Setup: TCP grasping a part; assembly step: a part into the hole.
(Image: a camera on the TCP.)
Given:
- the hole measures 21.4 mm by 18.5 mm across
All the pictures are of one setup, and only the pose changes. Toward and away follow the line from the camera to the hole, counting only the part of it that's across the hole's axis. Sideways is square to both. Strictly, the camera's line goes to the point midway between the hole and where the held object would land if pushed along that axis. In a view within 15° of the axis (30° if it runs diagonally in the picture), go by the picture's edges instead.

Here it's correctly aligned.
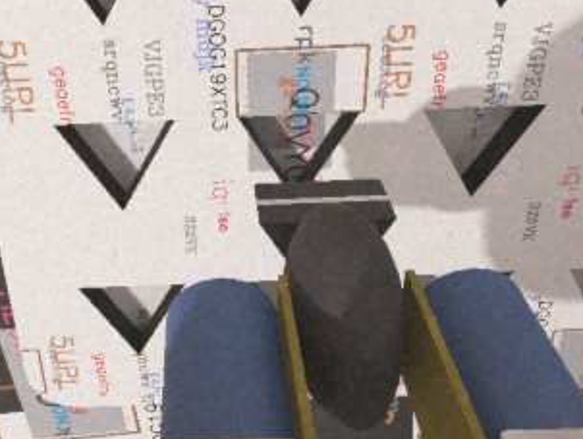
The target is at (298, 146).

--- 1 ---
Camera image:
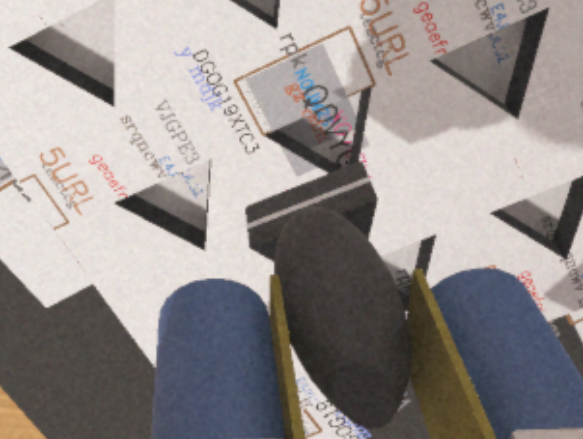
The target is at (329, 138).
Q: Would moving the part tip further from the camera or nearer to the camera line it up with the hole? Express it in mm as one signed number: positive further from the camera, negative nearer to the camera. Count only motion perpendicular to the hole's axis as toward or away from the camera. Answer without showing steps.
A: 3.6
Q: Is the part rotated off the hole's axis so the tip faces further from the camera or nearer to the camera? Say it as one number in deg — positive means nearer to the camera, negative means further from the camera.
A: 0
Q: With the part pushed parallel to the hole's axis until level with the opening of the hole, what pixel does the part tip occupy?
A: (294, 130)

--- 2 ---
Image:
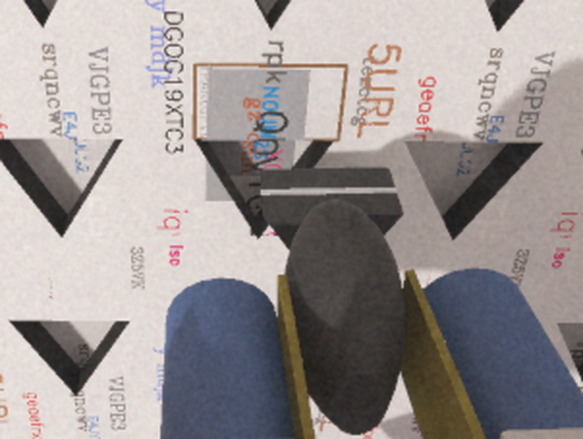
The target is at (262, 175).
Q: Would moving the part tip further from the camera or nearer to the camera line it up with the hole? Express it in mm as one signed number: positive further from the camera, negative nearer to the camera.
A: -2.7
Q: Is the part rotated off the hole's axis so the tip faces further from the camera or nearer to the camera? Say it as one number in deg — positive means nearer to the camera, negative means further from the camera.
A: 6
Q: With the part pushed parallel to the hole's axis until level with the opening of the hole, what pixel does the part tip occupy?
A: (316, 178)

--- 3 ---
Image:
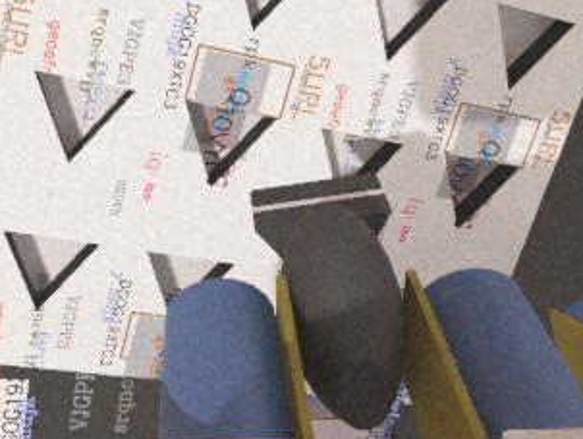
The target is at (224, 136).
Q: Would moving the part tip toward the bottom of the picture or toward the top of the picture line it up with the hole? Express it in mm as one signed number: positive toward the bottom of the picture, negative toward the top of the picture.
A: 4.6
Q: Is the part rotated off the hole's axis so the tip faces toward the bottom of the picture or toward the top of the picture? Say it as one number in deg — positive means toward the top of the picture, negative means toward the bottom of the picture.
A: 10
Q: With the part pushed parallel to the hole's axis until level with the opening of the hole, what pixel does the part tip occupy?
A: (234, 115)

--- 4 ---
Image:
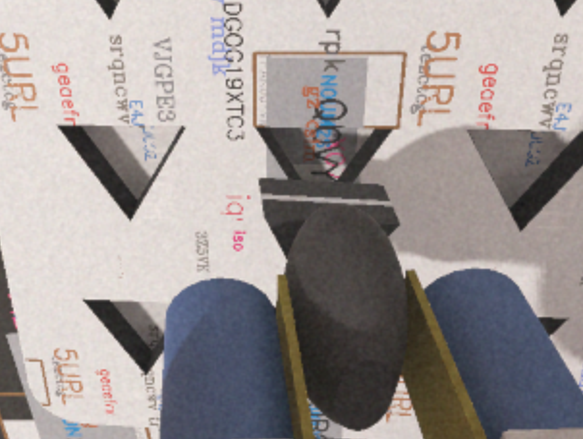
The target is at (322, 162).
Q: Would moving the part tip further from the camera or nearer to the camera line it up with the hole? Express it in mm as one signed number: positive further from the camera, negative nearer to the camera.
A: -3.8
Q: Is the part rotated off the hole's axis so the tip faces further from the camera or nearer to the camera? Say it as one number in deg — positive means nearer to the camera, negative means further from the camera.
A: 1
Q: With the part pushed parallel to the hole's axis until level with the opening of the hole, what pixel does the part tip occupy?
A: (313, 183)

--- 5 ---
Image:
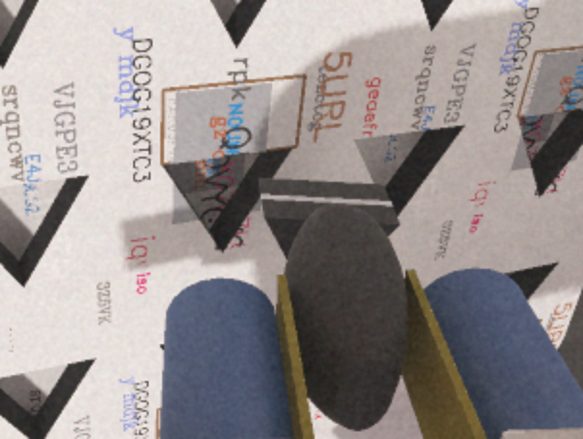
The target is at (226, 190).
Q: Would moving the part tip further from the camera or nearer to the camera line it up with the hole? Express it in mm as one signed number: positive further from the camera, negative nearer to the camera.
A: -6.7
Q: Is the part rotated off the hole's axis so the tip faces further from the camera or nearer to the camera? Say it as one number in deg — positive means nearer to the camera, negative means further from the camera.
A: -11
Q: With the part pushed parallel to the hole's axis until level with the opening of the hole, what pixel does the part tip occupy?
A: (293, 182)

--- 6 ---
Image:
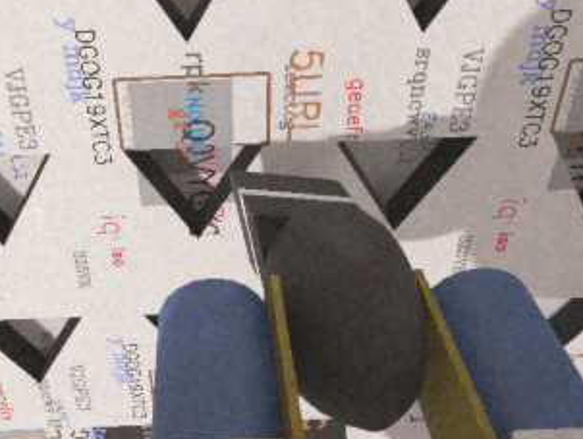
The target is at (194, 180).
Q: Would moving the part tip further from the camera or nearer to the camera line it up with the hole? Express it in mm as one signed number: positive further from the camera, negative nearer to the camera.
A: -1.4
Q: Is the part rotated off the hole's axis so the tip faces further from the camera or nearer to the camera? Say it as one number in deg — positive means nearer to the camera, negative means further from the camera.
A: 0
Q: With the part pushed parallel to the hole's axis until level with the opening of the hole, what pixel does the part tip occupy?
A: (267, 181)
